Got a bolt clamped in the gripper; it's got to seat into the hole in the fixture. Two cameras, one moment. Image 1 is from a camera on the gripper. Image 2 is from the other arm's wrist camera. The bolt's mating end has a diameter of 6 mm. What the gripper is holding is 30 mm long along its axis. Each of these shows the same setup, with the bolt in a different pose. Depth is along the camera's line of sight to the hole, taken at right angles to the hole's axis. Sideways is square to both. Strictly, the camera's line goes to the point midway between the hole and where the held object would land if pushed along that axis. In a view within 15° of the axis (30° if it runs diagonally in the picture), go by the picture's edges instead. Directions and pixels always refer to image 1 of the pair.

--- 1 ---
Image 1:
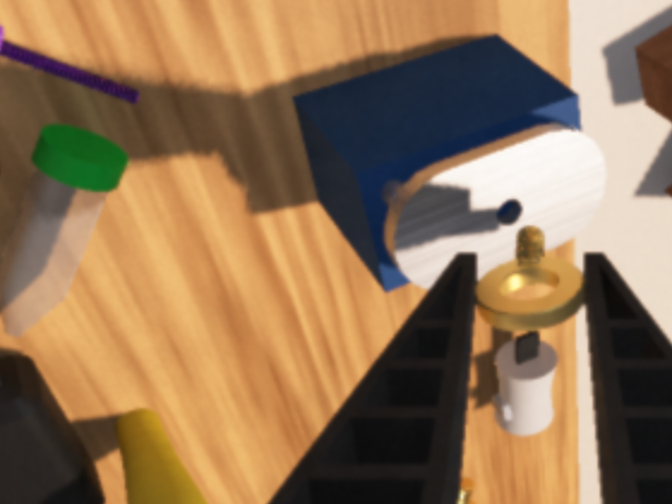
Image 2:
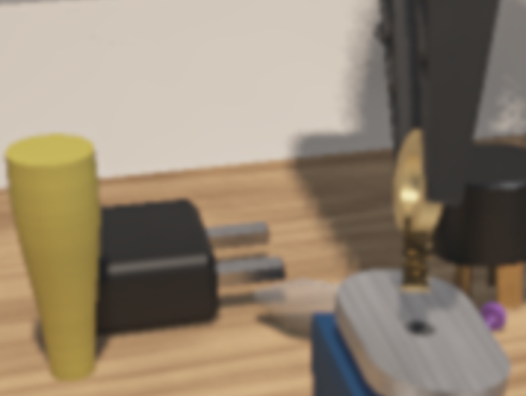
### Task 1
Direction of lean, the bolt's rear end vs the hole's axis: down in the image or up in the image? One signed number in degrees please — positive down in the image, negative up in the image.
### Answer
22

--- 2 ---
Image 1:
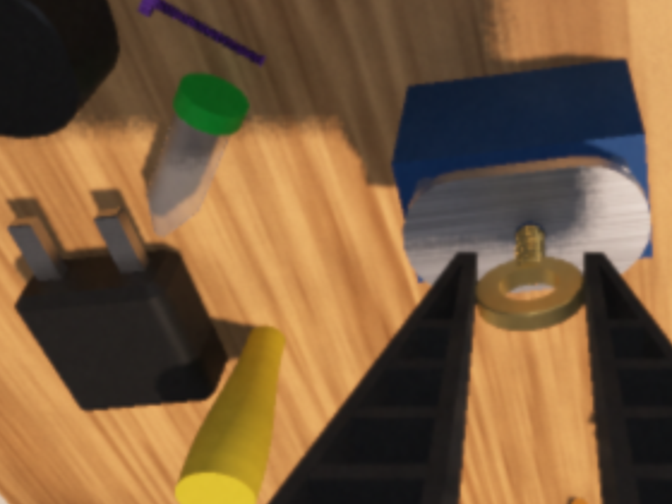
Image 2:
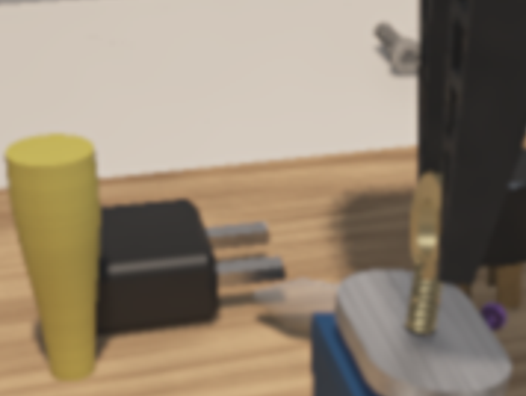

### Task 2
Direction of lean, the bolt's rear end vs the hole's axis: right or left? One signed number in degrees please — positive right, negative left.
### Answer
0
